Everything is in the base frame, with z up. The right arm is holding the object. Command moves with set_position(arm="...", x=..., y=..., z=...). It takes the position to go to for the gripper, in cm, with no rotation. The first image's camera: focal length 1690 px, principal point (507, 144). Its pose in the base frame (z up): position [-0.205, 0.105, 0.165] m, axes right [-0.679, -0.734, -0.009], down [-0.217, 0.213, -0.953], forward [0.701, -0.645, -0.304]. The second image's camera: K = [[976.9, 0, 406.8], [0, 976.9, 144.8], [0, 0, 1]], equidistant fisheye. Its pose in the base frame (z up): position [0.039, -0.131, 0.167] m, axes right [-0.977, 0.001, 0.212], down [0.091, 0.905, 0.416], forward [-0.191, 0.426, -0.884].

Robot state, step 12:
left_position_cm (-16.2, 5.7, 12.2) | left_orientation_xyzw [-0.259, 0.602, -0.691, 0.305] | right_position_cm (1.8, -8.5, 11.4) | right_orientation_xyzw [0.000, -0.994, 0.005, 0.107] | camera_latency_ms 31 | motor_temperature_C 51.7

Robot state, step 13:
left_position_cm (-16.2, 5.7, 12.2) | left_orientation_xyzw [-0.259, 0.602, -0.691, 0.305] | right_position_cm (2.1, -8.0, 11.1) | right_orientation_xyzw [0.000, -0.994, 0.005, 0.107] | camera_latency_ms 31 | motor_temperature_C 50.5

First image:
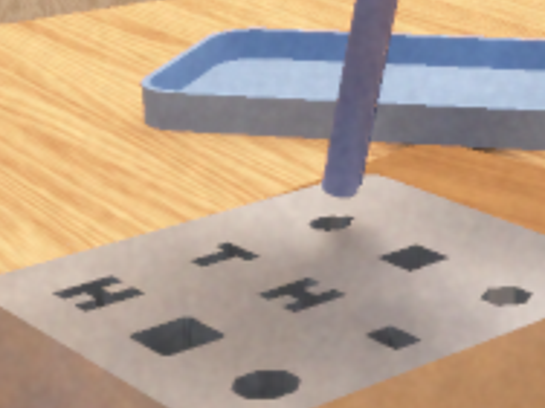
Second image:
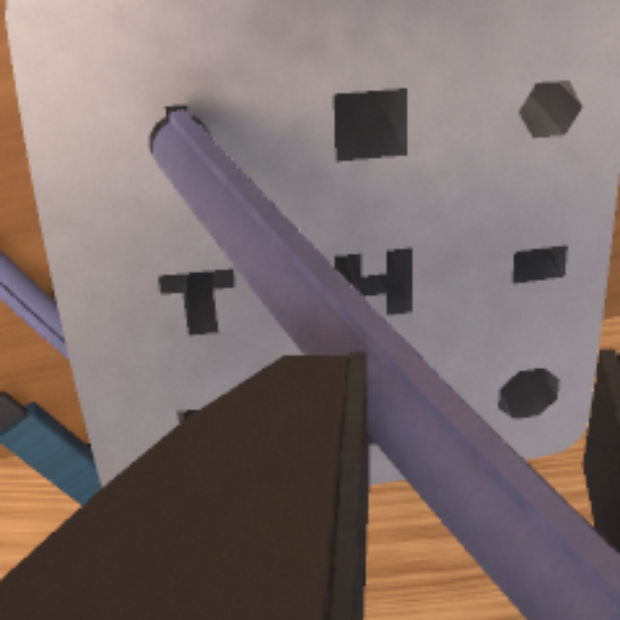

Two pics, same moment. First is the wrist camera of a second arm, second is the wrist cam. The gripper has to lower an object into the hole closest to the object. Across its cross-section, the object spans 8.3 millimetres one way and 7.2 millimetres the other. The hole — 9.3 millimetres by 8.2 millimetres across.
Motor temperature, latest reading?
50.5 C
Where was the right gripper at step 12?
(1.8, -8.5, 11.4)
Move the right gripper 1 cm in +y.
set_position(arm="right", x=2.1, y=-7.0, z=11.1)
